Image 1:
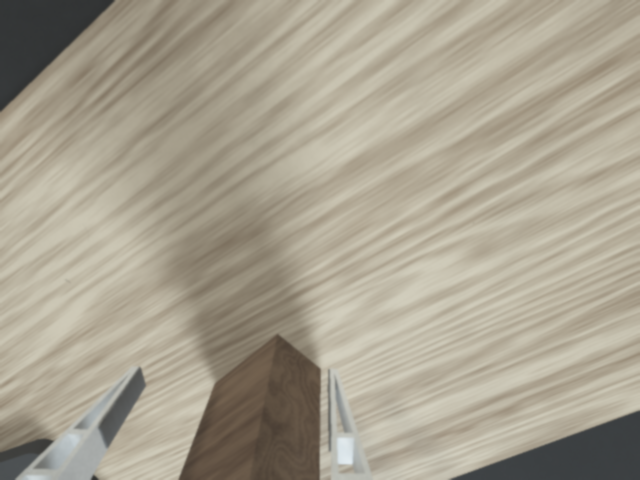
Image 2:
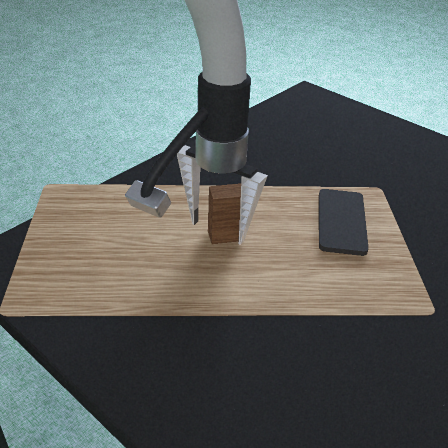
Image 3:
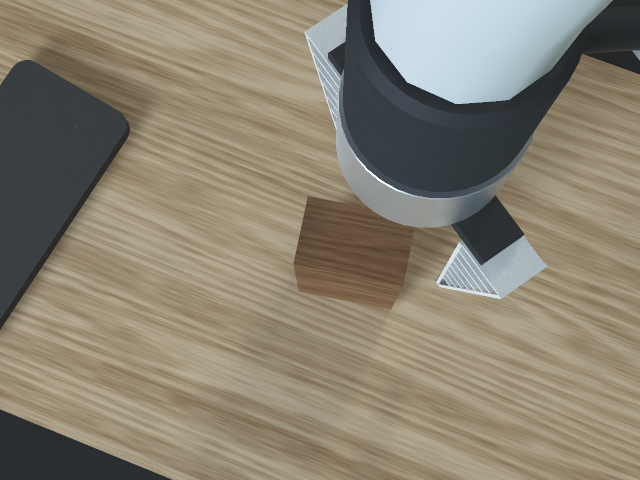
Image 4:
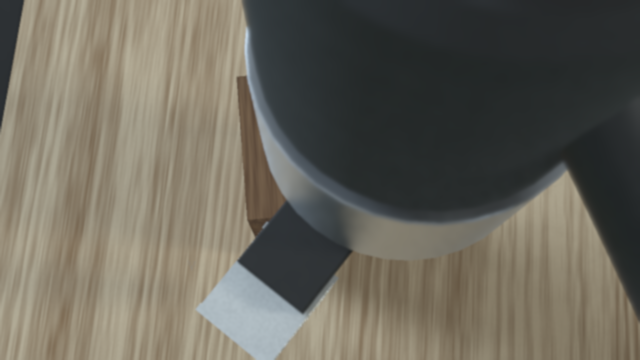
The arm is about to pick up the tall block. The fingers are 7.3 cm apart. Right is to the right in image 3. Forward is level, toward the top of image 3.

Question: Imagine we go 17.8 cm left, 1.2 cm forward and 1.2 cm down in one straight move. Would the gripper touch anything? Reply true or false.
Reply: true
